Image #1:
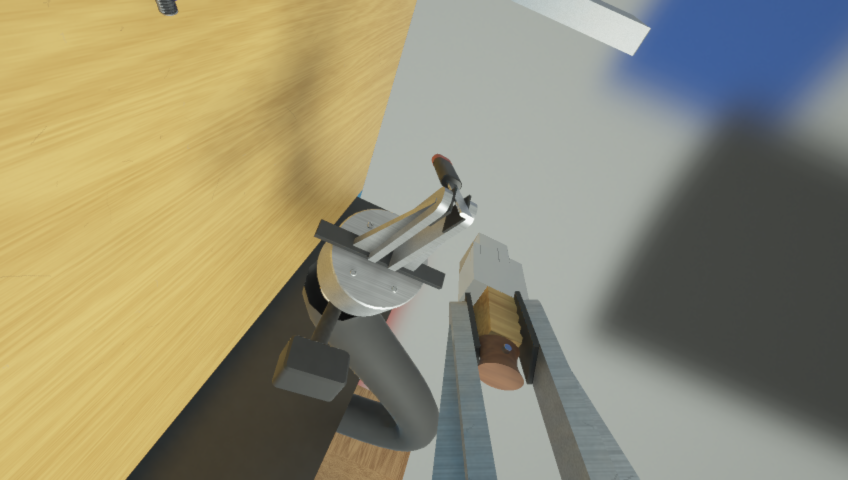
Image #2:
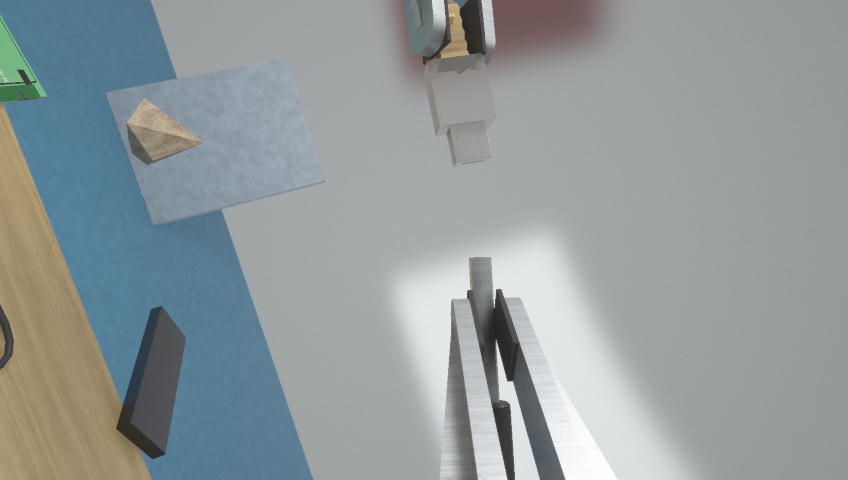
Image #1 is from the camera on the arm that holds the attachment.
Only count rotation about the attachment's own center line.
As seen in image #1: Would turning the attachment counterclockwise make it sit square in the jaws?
Yes

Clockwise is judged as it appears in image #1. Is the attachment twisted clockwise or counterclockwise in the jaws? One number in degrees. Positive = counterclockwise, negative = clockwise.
-26.6

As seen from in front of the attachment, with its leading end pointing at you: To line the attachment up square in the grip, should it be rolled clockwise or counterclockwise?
Clockwise

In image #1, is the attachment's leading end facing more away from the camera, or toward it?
Away
